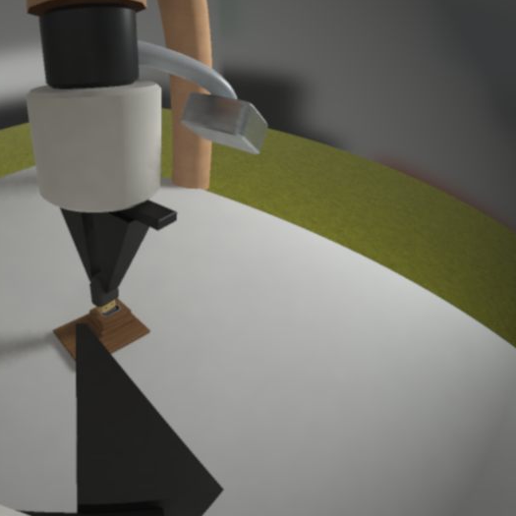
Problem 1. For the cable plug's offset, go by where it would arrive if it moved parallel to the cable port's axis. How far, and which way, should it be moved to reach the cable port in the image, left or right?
3 mm right
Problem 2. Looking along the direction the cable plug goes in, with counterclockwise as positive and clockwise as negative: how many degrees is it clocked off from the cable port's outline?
8°
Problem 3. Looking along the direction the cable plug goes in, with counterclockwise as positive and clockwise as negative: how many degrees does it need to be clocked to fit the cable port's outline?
-8°
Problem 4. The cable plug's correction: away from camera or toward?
Away from the camera.
